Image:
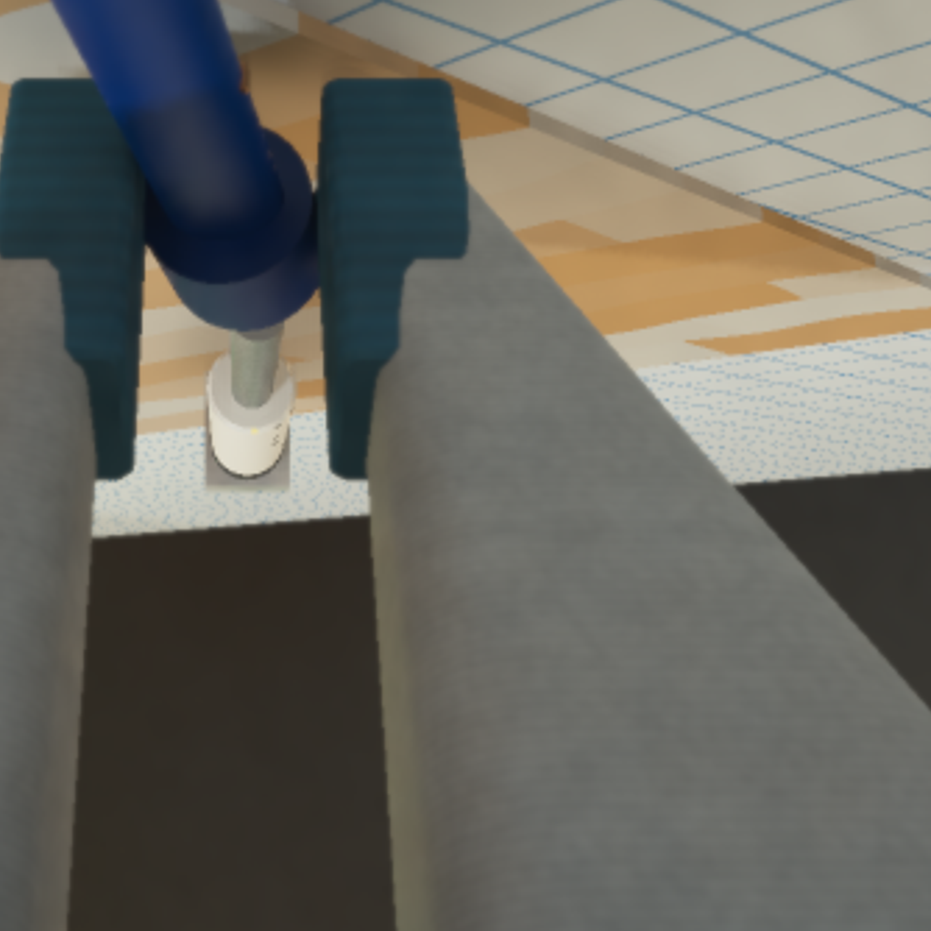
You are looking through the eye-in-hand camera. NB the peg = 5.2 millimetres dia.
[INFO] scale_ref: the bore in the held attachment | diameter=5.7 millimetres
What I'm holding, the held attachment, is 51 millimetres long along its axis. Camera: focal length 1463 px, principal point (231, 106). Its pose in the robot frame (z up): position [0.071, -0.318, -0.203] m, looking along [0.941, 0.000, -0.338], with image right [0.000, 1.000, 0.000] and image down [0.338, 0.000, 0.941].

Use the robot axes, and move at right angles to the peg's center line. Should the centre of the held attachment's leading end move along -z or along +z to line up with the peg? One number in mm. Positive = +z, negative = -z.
-2
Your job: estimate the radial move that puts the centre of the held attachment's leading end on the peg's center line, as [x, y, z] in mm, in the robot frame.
[0.0, 1.3, -1.7]
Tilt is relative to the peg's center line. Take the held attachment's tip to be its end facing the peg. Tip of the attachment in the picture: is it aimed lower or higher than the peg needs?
lower
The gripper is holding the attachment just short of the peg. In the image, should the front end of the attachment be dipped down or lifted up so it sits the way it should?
up
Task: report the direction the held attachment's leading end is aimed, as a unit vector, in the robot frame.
[0.98, 0.17, 0.12]
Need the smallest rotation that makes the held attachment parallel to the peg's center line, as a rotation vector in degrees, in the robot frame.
[0, 7, -10]
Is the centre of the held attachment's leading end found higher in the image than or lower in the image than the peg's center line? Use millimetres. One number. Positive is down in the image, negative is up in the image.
2
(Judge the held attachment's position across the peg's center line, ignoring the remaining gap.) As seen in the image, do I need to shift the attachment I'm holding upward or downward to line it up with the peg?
upward
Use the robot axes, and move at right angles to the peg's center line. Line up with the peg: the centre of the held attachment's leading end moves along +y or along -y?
+y
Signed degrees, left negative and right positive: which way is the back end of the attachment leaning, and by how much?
-10°
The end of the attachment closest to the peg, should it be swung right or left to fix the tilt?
It should be swung left.
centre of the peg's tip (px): (258, 314)
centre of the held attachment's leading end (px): (247, 254)
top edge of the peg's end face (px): (257, 287)
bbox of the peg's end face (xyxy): [230, 287, 285, 341]
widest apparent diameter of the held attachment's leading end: 163 px
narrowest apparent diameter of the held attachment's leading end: 150 px
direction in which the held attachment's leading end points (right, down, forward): [0.17, 0.45, 0.88]
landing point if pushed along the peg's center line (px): (244, 332)
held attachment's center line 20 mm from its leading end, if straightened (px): (251, 176)
